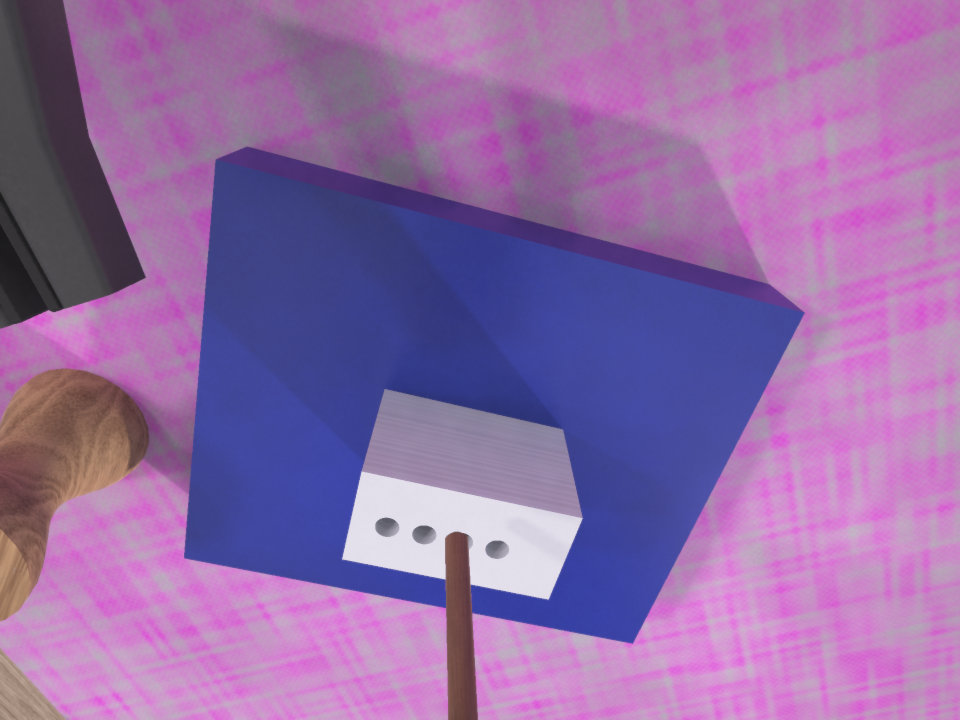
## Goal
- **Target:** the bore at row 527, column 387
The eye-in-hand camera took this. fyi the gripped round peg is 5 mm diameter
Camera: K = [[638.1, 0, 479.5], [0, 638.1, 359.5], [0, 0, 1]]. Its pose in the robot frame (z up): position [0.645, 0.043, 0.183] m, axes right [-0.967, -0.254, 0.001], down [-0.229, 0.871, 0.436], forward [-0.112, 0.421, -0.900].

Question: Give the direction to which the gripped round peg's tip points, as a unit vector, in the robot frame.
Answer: [0.10, -0.17, -0.98]

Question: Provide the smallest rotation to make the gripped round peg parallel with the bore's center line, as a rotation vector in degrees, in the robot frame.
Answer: [10, 6, 0]

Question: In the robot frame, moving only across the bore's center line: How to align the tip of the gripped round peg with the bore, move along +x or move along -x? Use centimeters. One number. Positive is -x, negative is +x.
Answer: -1.4

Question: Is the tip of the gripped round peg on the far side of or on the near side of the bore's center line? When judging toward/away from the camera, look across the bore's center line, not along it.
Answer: near side

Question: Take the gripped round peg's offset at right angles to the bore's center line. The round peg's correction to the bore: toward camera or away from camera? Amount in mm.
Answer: Away from camera, 12 mm.

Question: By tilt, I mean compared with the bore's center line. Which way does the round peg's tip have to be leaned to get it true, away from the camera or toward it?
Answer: Away

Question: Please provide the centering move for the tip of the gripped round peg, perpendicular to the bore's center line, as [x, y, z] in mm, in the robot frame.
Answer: [14.2, 13.6, 0.0]

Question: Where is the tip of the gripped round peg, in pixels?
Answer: [456, 536]

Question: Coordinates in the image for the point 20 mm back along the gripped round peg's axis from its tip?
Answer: [459, 623]

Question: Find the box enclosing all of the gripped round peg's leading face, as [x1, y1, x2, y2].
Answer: [448, 531, 463, 541]

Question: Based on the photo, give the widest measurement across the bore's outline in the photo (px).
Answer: 25

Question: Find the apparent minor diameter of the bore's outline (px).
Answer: 19

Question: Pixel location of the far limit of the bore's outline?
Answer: [386, 536]

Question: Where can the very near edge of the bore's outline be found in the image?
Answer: [387, 517]

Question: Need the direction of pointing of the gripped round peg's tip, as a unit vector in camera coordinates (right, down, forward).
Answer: [-0.06, -0.60, 0.80]

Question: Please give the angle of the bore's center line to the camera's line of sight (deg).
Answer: 41

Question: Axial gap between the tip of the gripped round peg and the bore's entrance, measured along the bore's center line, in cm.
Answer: 1.4 cm

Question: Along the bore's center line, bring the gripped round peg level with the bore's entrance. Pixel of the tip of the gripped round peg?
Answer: [458, 494]

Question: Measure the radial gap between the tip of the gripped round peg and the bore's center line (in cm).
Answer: 2.0
